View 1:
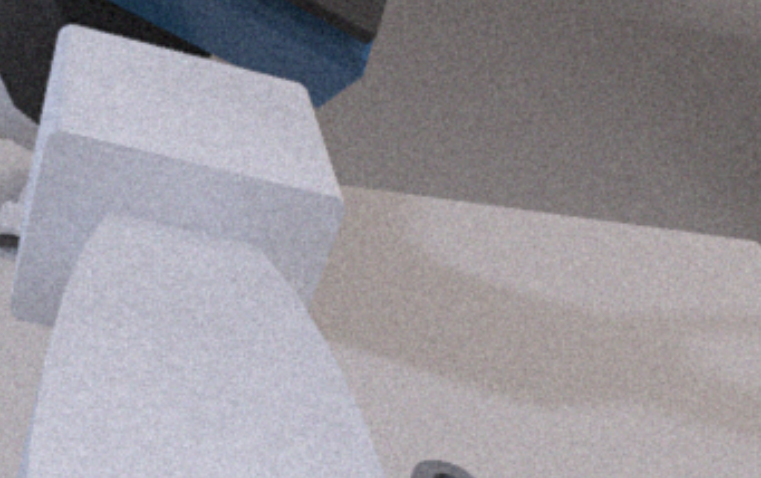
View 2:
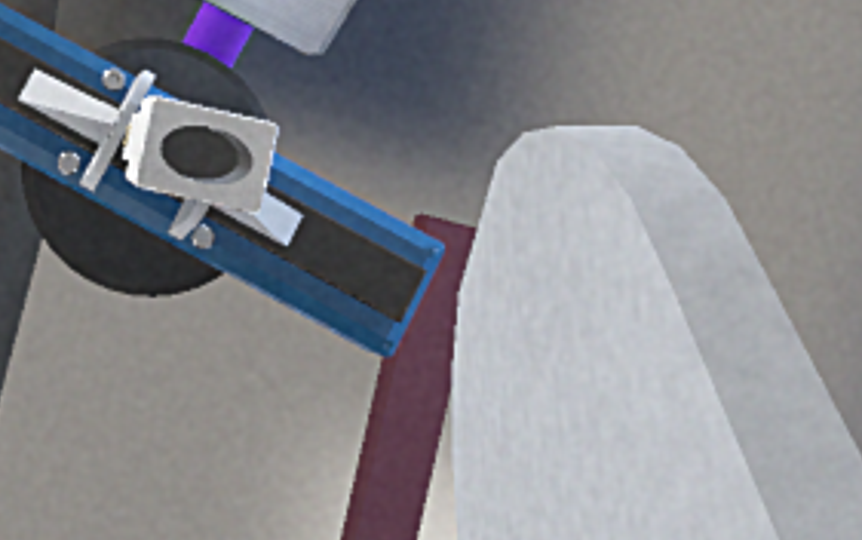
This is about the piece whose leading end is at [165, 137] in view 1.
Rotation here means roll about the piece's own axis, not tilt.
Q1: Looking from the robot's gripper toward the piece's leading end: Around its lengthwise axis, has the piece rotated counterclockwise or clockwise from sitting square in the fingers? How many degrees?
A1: 16° clockwise

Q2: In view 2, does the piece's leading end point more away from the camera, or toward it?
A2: toward

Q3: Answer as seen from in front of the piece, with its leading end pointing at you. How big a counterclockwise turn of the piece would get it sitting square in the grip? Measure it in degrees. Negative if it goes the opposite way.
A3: -16

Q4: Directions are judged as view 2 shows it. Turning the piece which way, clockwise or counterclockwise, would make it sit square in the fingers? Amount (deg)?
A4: 16° clockwise
